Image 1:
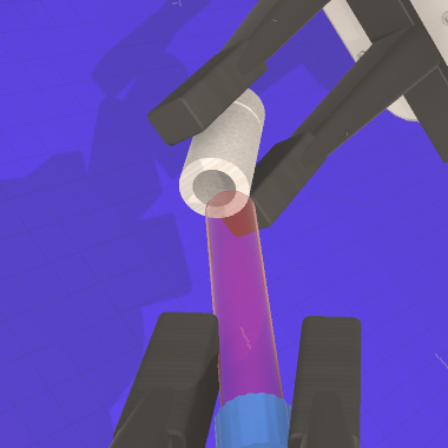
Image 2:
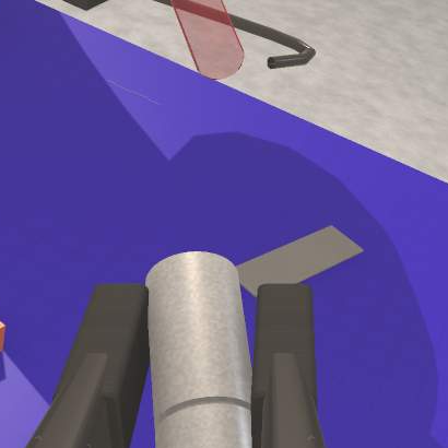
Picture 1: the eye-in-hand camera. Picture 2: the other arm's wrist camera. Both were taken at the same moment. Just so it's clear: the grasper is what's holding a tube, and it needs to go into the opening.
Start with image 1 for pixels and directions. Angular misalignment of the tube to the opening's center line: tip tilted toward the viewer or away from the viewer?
toward
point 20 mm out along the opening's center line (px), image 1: (203, 231)
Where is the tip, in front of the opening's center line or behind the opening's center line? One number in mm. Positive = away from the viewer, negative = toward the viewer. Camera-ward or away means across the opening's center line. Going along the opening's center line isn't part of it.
-22.2
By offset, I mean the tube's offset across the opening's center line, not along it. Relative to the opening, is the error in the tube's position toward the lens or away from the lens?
Toward the lens
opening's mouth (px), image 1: (214, 188)
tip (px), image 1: (230, 208)
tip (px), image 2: (221, 63)
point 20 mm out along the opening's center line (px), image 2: (184, 205)
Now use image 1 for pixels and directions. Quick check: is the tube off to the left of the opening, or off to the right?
It's off to the right.
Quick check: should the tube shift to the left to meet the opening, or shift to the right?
It should shift to the left.
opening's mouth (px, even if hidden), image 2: (192, 280)
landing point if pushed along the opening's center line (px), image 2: (244, 208)
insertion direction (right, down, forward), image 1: [0.00, -0.60, 0.80]
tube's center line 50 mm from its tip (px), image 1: (249, 381)
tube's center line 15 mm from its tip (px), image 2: (202, 15)
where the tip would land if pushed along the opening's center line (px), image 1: (250, 119)
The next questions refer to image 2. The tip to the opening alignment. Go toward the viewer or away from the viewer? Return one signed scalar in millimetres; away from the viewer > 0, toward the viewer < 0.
19.5
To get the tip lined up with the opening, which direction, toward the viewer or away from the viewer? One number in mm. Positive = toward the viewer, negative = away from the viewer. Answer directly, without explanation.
-19.5
